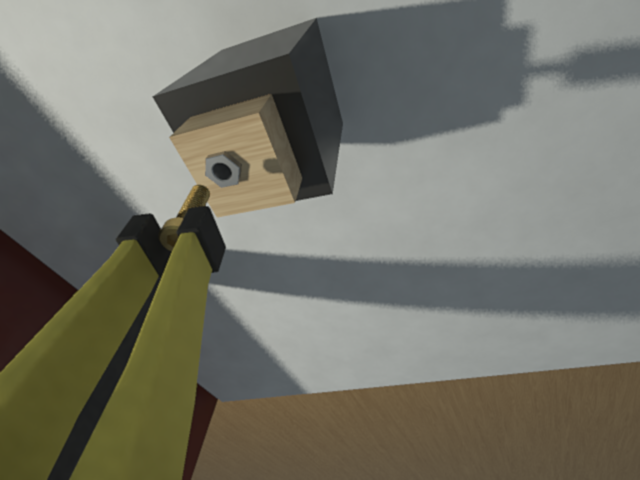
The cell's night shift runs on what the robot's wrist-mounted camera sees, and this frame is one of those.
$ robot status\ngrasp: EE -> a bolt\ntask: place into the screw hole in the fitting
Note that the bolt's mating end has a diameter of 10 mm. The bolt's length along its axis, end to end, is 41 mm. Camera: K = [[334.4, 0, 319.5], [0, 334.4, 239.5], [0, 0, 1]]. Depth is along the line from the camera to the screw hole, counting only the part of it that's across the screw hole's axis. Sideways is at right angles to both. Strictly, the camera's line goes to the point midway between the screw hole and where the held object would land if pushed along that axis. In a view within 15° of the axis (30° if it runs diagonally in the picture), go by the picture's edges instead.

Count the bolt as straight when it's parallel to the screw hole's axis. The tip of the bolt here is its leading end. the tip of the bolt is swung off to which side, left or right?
left

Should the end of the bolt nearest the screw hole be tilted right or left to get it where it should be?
right

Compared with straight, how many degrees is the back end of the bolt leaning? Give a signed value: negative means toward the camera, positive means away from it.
-6.1°

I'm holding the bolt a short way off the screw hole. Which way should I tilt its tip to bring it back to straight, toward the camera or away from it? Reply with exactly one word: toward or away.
toward

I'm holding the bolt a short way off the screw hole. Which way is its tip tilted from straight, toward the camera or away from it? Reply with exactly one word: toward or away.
away

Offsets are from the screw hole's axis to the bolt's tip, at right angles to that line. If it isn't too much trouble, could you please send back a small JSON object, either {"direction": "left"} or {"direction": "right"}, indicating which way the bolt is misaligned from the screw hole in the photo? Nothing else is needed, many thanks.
{"direction": "left"}

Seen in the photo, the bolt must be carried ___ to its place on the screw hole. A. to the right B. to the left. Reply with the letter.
A
